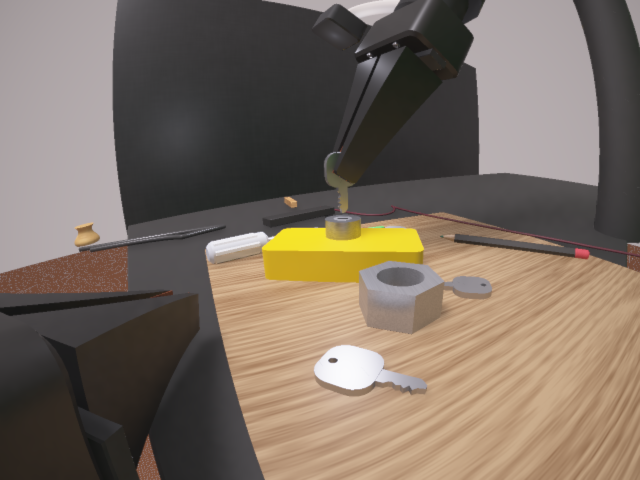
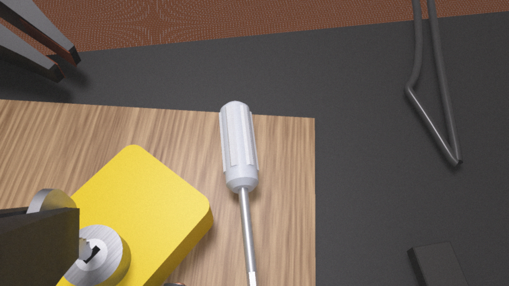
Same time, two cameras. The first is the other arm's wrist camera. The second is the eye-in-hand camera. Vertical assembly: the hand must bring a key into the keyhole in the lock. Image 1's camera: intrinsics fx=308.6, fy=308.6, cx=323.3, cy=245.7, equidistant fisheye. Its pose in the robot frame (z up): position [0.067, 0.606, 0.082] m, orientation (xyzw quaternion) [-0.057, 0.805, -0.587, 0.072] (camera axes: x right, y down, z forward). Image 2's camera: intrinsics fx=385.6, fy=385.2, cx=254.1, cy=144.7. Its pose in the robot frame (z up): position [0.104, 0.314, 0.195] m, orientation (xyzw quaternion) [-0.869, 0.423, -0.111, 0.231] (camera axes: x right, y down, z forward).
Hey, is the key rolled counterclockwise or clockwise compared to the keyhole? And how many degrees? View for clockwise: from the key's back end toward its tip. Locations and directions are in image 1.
counterclockwise, 34°

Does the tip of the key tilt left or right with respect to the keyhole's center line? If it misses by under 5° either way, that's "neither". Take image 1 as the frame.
neither

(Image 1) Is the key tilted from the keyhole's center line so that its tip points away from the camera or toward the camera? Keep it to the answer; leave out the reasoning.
away

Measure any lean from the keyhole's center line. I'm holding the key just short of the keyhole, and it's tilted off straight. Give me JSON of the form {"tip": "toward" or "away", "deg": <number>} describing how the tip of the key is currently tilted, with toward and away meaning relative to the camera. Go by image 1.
{"tip": "away", "deg": 2}
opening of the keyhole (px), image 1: [342, 218]
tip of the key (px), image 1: [342, 212]
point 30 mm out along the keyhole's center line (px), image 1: [341, 176]
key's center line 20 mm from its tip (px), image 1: [342, 184]
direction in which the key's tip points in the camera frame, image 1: [0.04, 0.94, 0.34]
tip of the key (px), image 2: [88, 252]
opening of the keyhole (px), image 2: [91, 254]
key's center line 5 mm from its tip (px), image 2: [83, 249]
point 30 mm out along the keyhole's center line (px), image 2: [59, 232]
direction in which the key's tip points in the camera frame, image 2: [0.04, 0.51, 0.86]
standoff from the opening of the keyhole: 4.3 mm
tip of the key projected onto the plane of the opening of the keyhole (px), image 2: [92, 255]
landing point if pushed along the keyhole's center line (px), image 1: [342, 218]
